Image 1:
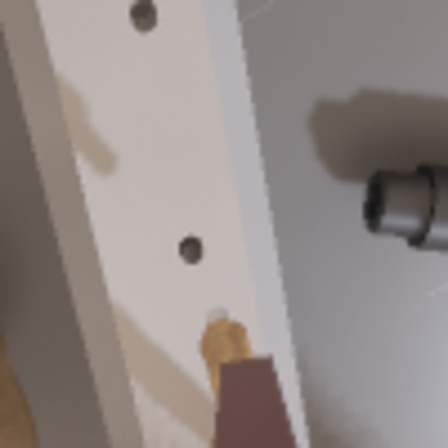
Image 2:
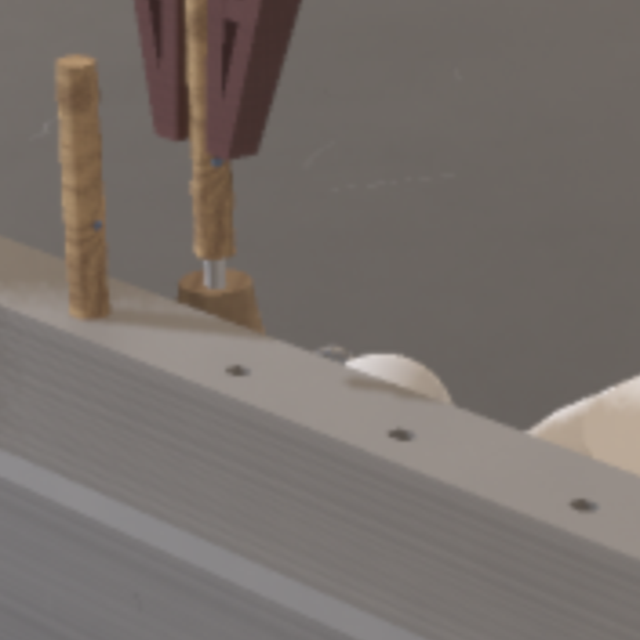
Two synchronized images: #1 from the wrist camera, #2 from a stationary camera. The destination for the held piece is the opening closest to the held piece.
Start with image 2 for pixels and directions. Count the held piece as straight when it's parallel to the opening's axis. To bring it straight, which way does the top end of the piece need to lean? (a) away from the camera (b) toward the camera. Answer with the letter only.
a
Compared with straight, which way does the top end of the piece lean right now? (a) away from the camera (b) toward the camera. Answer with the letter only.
b
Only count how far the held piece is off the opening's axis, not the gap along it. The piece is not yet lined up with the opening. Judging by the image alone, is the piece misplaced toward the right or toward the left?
Toward the left
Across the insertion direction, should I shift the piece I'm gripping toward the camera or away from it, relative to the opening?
I should shift it toward the camera.
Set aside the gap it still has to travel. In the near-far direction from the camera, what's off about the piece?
It's too far from the camera.
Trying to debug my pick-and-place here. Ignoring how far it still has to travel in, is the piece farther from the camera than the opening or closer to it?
Farther
